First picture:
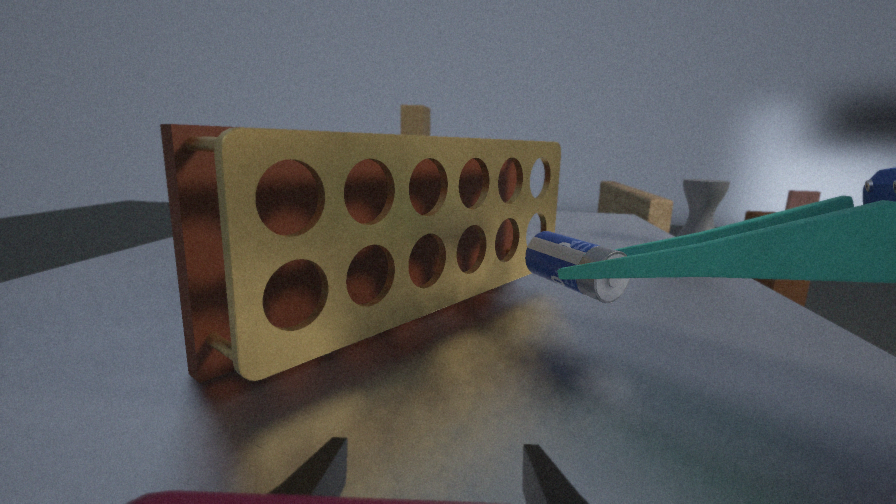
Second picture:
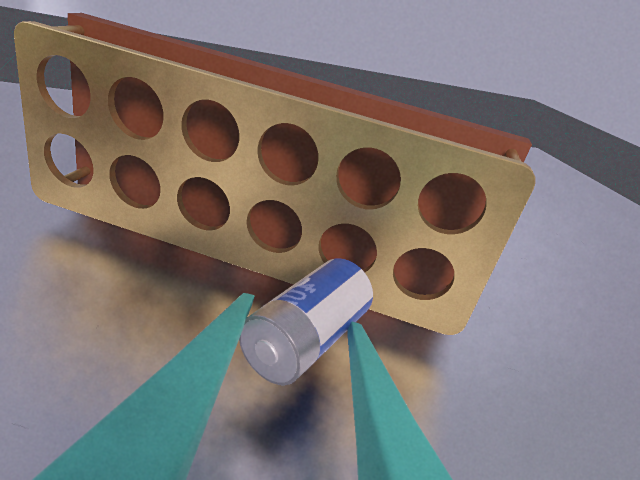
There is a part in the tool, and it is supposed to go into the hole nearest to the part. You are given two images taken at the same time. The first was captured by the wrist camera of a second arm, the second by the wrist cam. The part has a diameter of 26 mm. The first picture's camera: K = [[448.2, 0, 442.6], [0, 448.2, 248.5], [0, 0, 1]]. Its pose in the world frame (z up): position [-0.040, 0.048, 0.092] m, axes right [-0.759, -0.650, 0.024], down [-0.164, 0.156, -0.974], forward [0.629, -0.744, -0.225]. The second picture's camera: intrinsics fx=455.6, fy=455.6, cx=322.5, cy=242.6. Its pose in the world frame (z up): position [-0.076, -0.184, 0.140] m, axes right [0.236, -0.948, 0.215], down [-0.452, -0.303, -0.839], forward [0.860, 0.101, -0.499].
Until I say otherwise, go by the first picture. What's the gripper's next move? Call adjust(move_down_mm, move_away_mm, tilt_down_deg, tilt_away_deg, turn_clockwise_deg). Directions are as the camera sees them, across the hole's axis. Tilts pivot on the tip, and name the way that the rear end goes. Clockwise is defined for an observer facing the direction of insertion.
adjust(-3.6, -5.5, -6, 19, 0)
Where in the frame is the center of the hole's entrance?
x=507, y=240
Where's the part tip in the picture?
x=542, y=253
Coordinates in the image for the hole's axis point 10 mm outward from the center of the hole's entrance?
x=522, y=242
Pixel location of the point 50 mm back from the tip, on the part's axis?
x=613, y=277
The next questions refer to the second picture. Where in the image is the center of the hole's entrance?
x=347, y=250
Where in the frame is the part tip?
x=345, y=287
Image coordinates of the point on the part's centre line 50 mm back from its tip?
x=267, y=351
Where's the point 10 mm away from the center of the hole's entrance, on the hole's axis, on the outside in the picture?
x=342, y=261
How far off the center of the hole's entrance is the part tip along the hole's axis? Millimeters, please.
20.9 mm
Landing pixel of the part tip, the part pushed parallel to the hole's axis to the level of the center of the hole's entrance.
x=354, y=262
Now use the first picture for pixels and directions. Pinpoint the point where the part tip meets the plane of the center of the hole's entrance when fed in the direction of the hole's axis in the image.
x=511, y=247
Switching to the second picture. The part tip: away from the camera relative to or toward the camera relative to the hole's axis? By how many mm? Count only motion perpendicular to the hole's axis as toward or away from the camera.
away, 4.6 mm
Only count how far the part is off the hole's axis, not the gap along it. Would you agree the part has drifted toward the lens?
No
